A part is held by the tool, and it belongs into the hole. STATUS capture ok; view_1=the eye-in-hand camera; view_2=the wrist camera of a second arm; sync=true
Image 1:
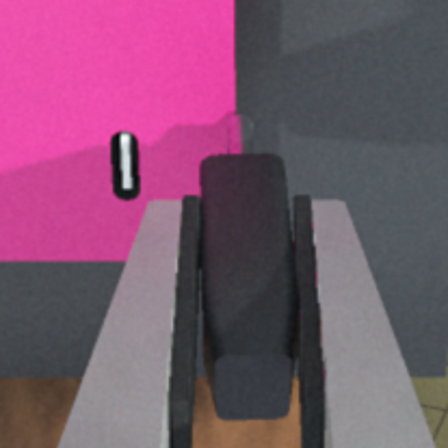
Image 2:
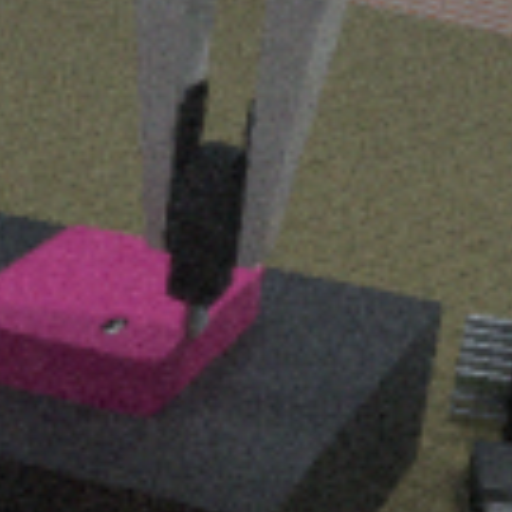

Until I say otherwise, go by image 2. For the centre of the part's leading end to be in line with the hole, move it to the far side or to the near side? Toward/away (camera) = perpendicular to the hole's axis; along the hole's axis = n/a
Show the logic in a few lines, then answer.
Image 2: tip at (193, 331), hole at (114, 324)
Image 1: tip at (239, 145), hole at (125, 166)
Let g be the gap along the axis, d the offset away from image 2's camera, and s the offset to the right in image 2
s ≈ 12.1 mm
In image 2 it looks 0.3 mm out along the axis: 0.94 g + 0.34 d - 0.01 s = 0.3
In image 1 it looks -3.6 mm out along the axis: 0.58 g - 0.73 d - 0.36 s = -3.6
Solving: g = 0.6 mm, d = -0.5 mm
So: Far side

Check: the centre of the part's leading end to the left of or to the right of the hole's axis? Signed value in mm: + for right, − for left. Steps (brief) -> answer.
Tip at (193, 331), hole at (114, 324)
Gap along the axis ≈ 0.6 mm
Pushed straight in, it lands at (192, 334)
Its miss has a component of 78.6 px right
Scale that way ≈ 6.5 px/mm
Offset = 78.6 / 6.5 = 12.1 mm
So: 12.1

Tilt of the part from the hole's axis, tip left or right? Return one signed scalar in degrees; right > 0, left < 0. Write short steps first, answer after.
Tip at (193, 331)
30 mm back along its center line: (218, 153)
If it were straight, that would be at (217, 146)
The difference has a component of 1.5 px right
At about 6.82 px/mm, that's 1.5 / 6.82 = 0.2 mm
Its back end leans asin(0.2 / 30) = 0° that way
So: 0

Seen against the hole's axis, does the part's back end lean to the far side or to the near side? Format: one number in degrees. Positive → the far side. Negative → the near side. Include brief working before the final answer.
If it were straight, the part would be seen about 70° from end-on
It's seen about 63° from end-on
Its back end leans 70 - 63 = 7° to the near side, so its tip points to the far side
So: -7

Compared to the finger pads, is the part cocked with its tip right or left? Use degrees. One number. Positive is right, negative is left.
-2
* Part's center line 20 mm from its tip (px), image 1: (247, 294)
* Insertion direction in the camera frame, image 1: [0.00, -0.44, 0.90]
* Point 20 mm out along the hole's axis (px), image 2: (128, 203)
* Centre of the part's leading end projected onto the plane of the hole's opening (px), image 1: (239, 141)

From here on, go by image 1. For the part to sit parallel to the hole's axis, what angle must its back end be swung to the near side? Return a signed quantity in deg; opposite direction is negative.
6

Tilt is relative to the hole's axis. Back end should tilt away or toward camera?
toward
